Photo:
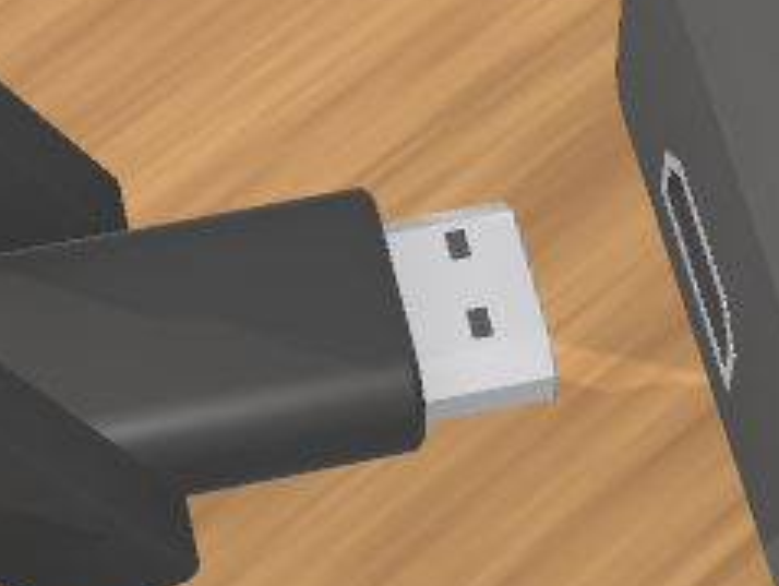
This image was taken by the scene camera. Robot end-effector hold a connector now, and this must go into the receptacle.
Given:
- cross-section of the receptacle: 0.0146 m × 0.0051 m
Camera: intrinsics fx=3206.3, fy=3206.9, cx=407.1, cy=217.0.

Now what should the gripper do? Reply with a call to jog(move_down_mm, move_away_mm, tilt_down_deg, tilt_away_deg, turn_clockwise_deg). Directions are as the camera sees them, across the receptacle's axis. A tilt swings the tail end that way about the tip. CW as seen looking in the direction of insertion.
jog(0.1, 0.2, 0, 0, 0)
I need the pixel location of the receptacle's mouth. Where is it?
[698, 259]
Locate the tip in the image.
[532, 289]
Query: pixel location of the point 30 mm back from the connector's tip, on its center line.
[77, 377]
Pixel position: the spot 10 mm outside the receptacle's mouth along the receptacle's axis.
[550, 287]
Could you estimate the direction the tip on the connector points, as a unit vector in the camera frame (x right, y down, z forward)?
[0.98, -0.19, 0.12]
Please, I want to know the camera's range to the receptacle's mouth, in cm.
21.2 cm
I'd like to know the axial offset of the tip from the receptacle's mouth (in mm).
11.3 mm
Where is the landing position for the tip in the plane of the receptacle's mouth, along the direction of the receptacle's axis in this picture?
[698, 258]
